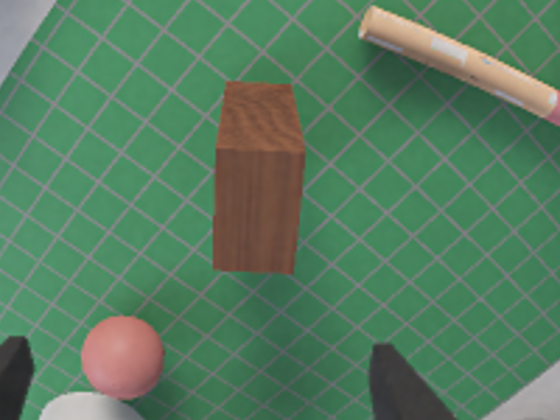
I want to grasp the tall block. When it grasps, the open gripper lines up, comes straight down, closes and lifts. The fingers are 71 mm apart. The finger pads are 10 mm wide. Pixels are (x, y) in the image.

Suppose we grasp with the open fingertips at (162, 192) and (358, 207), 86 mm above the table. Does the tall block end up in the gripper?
Yes.
